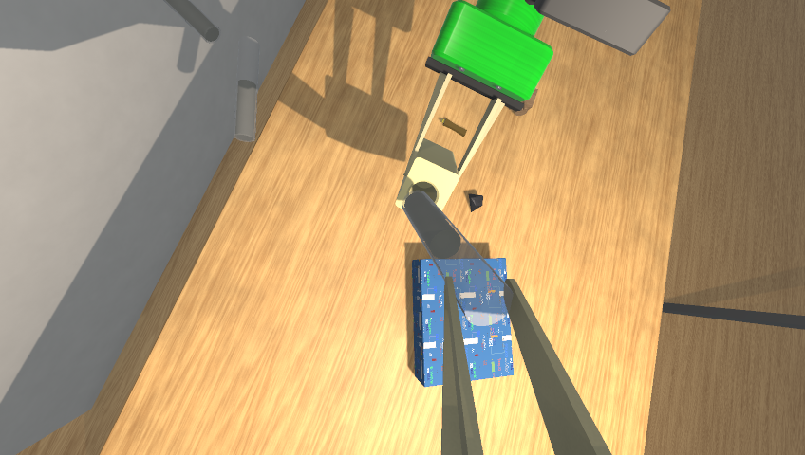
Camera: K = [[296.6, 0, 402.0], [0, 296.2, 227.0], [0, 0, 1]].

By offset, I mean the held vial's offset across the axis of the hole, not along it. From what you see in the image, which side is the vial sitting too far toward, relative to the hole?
The left
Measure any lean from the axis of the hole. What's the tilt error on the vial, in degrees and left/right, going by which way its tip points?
18° left
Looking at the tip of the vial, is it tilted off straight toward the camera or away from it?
Away
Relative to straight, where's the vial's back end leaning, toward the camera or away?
It's leaning toward the camera.
